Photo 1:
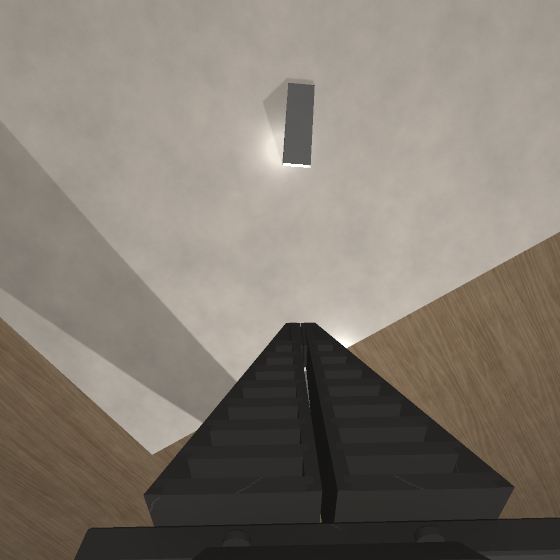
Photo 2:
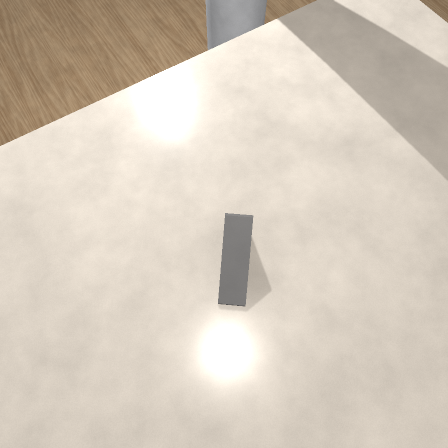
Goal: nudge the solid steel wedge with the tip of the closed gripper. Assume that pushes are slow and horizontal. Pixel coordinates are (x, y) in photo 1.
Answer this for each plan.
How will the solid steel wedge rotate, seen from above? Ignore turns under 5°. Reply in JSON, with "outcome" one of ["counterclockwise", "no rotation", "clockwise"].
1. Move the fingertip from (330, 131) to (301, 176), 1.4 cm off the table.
{"outcome": "clockwise"}
